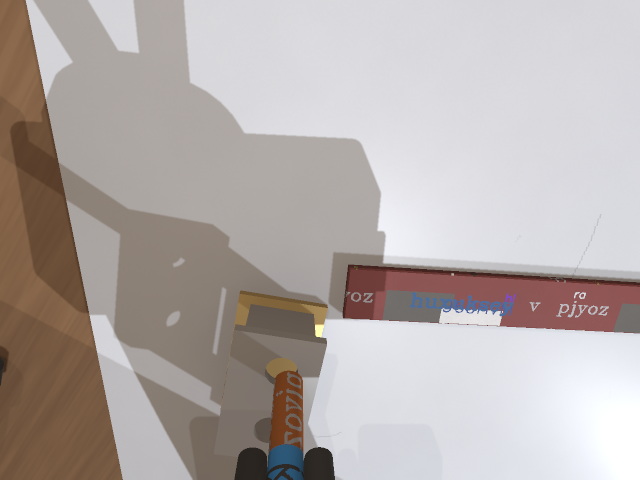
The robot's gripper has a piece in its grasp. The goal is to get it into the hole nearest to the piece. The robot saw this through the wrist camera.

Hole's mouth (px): (281, 372)
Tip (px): (288, 381)
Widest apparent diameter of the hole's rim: 33 px
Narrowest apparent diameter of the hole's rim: 28 px
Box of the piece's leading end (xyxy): [274, 370, 302, 391]
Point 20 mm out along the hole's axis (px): (279, 410)
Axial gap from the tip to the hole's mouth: 2 mm
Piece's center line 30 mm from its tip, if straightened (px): (286, 445)
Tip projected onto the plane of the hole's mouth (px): (288, 377)
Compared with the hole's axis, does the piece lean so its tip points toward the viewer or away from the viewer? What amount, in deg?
Toward, 5°
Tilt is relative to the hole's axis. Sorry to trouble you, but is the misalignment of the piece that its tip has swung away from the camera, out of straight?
No
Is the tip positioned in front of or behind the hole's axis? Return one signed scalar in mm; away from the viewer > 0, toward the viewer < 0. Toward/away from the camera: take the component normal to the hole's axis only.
2
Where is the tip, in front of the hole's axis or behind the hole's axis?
Behind
